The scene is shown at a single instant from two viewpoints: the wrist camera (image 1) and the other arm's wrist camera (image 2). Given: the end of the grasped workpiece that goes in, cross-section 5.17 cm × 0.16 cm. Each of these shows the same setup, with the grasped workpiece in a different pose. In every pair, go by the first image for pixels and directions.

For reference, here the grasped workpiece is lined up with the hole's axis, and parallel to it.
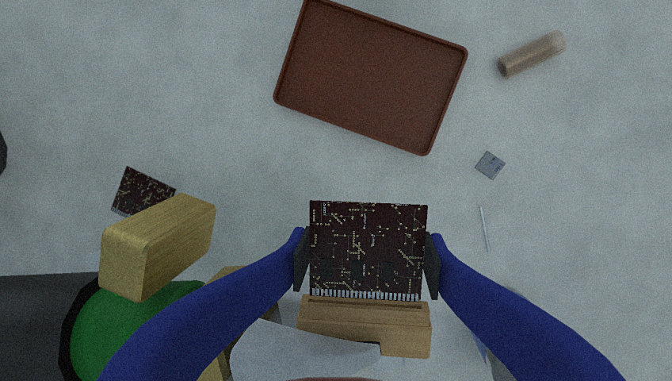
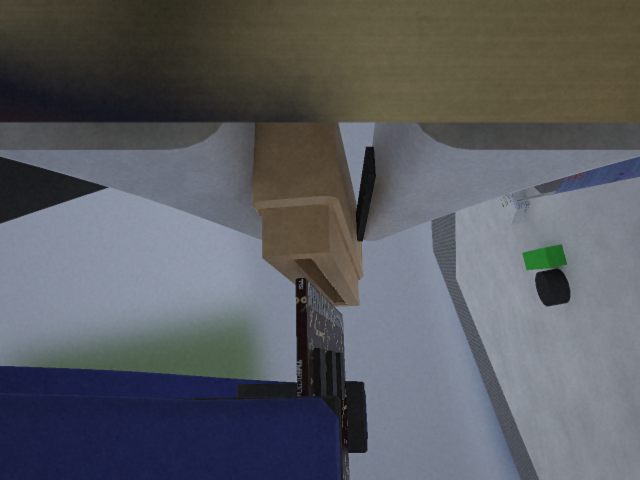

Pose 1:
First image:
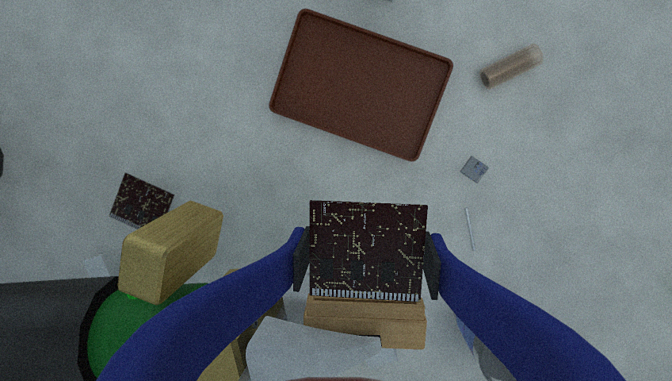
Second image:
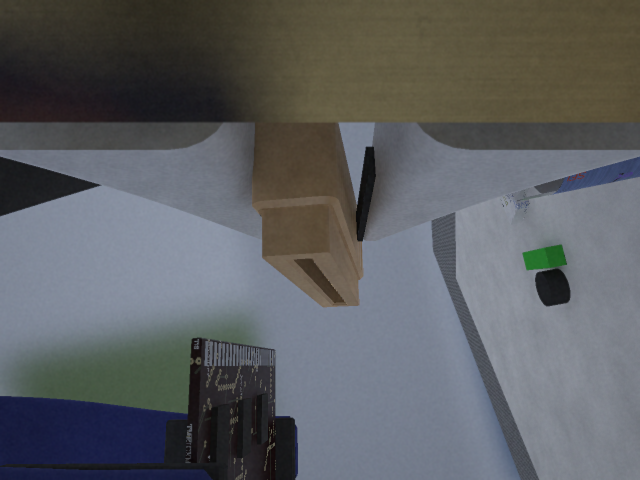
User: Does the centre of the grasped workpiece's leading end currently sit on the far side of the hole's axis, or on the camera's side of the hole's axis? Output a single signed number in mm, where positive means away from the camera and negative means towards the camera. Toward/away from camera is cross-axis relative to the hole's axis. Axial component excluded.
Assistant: -16.5
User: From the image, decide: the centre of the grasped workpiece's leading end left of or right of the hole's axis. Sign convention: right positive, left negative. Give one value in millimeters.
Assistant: -0.4
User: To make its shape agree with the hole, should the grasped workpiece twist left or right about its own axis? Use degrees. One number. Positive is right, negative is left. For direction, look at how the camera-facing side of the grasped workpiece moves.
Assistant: 2

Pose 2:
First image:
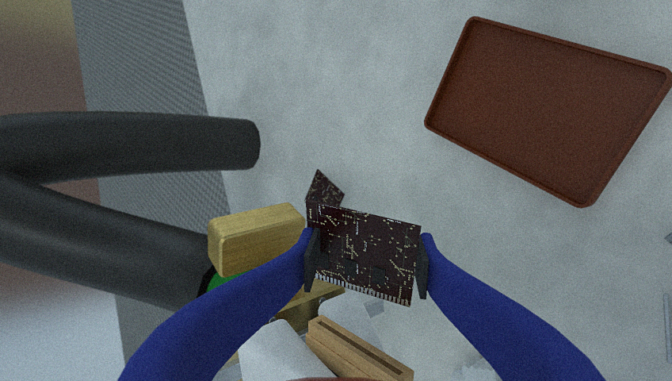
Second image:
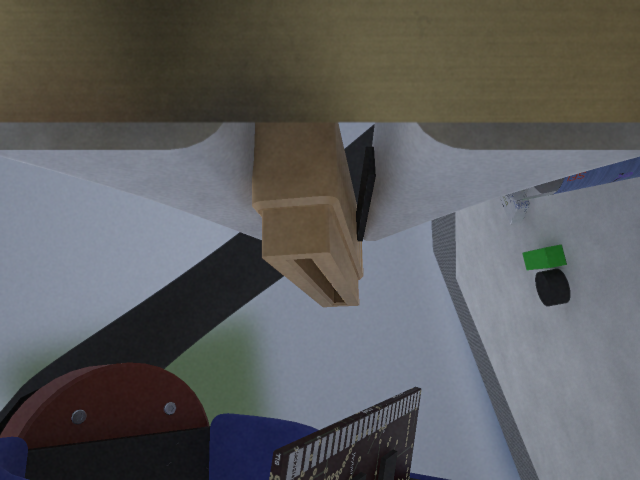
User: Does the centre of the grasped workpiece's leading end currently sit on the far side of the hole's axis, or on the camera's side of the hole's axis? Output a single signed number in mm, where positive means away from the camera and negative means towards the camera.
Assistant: 10.1
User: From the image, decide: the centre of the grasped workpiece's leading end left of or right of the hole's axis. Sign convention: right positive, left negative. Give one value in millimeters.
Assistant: 0.3
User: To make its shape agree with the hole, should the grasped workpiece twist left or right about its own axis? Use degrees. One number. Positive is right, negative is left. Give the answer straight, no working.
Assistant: -22

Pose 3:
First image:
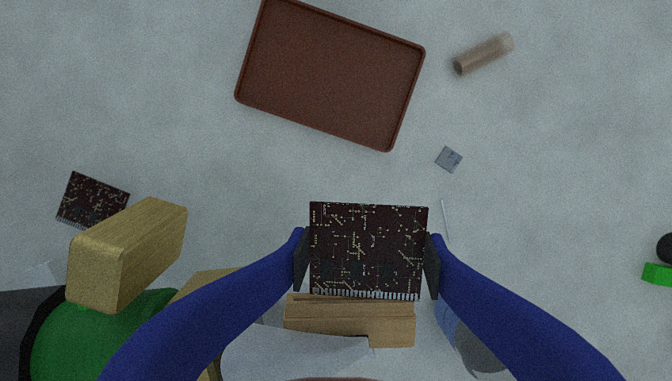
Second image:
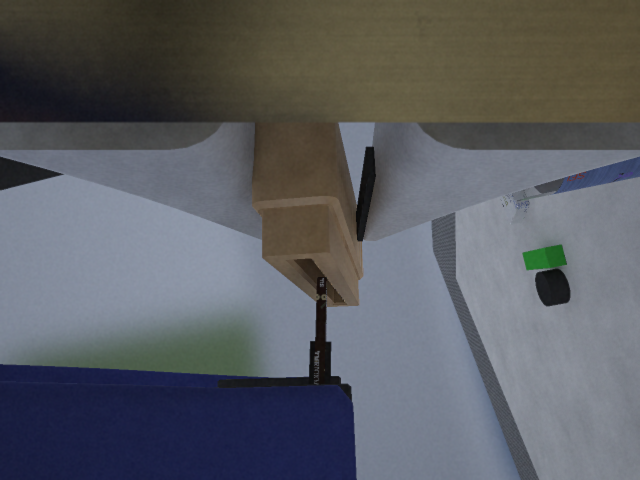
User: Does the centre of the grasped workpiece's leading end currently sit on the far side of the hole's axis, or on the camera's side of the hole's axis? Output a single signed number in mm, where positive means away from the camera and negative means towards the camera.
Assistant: -0.6
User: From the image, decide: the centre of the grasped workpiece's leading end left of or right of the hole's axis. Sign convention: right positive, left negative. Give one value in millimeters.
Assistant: 6.6
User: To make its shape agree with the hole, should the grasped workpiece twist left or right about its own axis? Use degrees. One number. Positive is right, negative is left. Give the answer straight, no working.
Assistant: 8

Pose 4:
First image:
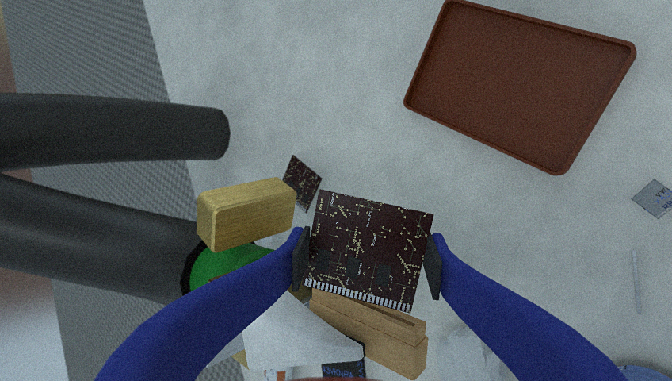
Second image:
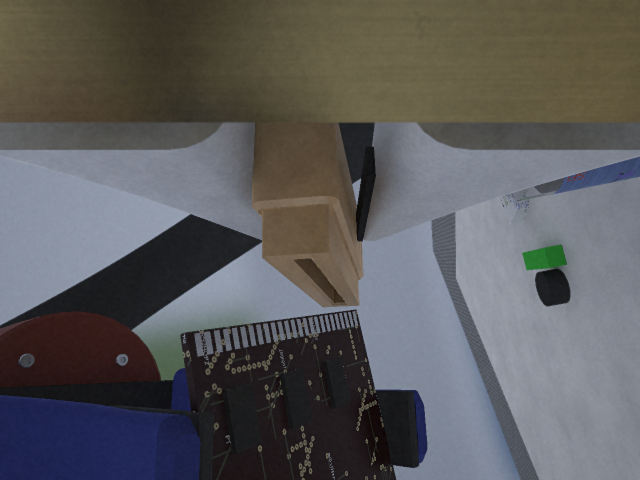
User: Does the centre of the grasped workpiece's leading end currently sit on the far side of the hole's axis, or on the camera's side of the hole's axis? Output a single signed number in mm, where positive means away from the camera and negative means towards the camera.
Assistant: -6.1
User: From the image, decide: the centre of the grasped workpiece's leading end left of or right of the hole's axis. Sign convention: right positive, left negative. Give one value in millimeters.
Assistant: -4.7
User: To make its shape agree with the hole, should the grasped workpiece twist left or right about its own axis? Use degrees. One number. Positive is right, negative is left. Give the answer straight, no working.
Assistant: -28
